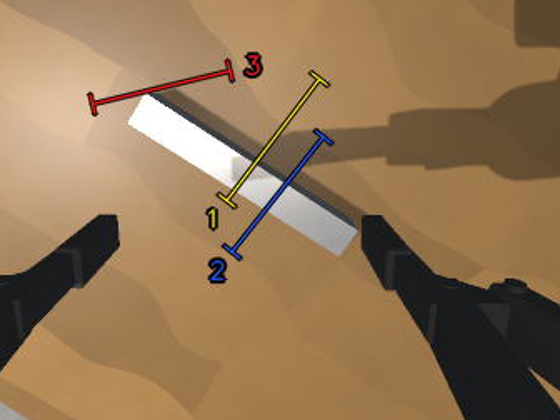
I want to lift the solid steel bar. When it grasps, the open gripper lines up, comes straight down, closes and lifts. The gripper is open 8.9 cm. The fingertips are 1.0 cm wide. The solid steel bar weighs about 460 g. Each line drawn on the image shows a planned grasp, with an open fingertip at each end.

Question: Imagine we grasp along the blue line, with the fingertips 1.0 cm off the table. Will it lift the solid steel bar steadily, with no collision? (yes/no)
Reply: yes
